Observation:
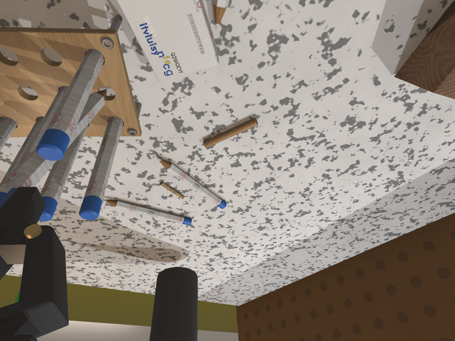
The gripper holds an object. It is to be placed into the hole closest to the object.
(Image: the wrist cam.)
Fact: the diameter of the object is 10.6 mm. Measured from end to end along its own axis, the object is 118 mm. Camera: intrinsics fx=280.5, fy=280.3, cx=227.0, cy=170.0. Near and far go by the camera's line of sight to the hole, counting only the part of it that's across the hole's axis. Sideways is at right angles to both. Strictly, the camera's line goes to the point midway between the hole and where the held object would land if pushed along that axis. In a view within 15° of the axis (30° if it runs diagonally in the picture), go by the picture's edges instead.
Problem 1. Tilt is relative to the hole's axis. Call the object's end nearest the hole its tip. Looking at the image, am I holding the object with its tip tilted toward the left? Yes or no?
No

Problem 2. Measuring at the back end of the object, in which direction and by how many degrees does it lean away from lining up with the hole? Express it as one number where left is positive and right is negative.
+11.0°

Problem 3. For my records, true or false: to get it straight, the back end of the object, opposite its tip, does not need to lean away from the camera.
False

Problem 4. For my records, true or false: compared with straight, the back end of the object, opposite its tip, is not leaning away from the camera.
True

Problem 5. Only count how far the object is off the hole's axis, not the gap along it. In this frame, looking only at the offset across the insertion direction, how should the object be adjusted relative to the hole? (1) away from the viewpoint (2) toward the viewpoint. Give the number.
1

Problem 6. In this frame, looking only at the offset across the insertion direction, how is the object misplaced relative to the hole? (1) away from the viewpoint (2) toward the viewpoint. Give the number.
2
